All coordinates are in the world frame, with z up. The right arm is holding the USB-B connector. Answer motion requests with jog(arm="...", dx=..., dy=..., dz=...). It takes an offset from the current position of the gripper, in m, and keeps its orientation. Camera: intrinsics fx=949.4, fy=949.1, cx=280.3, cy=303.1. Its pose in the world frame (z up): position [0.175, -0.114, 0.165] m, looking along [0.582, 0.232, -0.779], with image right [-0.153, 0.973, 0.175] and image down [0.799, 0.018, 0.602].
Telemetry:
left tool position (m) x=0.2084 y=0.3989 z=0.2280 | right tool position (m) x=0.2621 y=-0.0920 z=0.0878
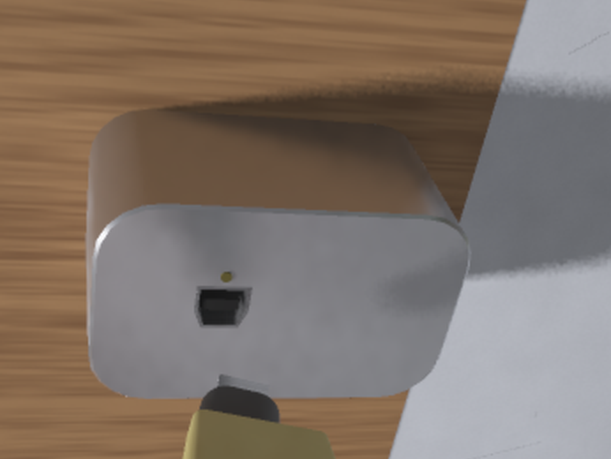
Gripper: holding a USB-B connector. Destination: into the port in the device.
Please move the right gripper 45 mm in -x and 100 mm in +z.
jog(arm="right", dx=-0.0450, dy=0.0000, dz=0.1000)

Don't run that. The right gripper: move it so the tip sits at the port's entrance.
jog(arm="right", dx=-0.0035, dy=-0.0007, dz=-0.0198)
